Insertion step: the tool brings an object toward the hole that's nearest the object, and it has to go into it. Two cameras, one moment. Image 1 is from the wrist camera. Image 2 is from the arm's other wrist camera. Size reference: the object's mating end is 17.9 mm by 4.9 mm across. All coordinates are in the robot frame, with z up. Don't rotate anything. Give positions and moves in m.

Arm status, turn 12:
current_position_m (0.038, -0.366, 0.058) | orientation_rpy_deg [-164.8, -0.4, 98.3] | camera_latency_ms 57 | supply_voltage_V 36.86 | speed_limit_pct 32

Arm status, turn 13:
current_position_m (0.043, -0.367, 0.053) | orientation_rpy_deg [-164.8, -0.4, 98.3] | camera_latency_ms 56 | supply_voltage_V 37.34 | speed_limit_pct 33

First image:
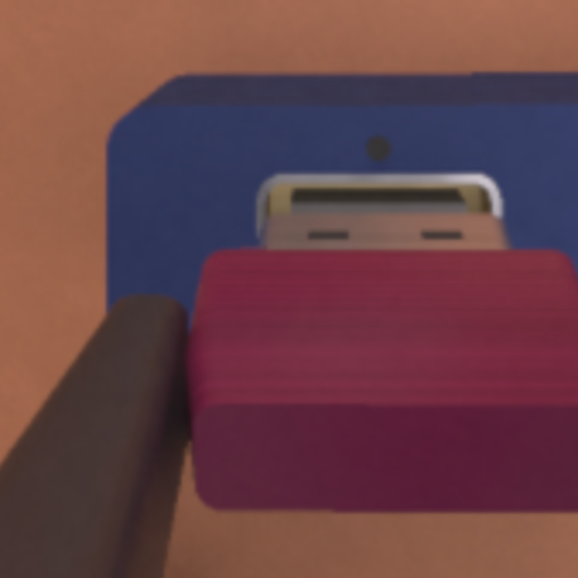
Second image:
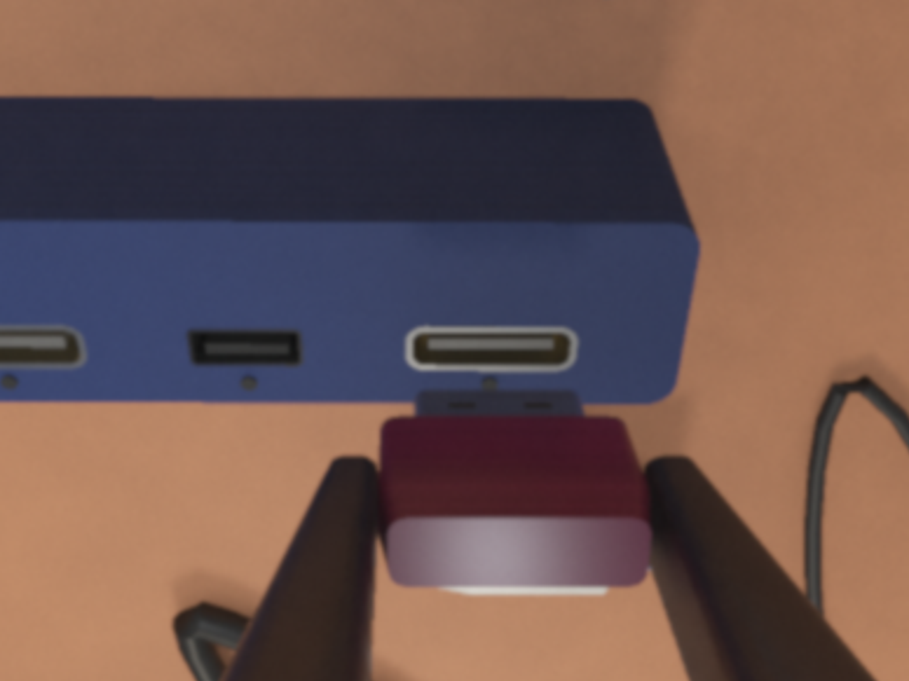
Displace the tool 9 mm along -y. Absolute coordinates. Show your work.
Now at (0.043, -0.367, 0.053)
Move by (0.000, -0.009, 0.000)
x: 0.043 + 0.000 = 0.043
y: -0.367 - 0.009 = -0.376
z: 0.053 + 0.000 = 0.053
Answer: (0.043, -0.376, 0.053)
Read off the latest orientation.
[-164.8, -0.4, 98.3]
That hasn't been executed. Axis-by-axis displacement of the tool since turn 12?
(0.005, -0.001, -0.005)
